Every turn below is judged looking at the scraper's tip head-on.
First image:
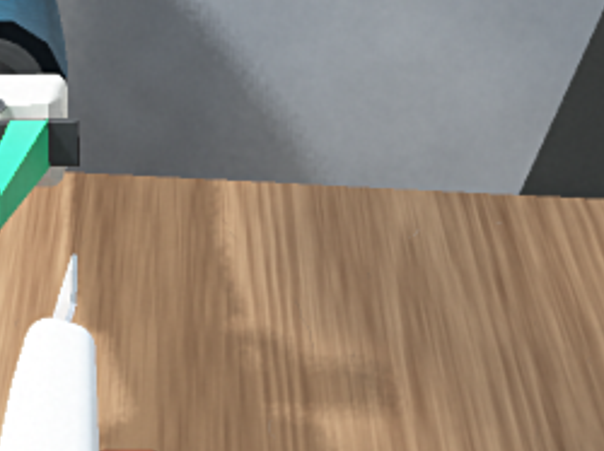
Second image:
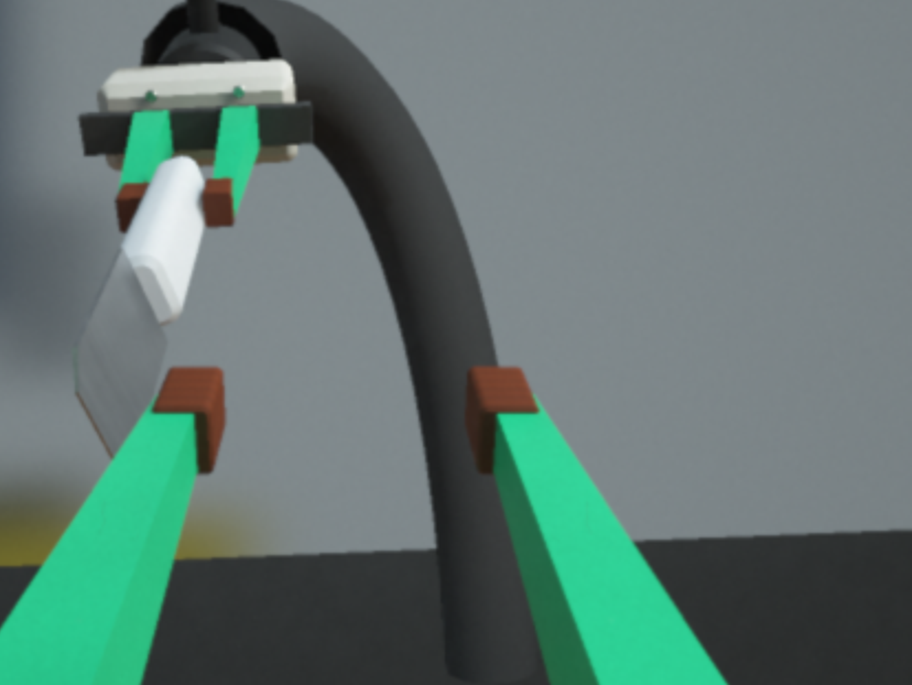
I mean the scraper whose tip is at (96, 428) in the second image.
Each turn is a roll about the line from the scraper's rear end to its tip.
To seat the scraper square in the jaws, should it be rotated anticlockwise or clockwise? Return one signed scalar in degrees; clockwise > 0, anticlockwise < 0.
16
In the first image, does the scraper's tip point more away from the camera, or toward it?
Away
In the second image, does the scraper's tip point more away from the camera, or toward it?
Toward
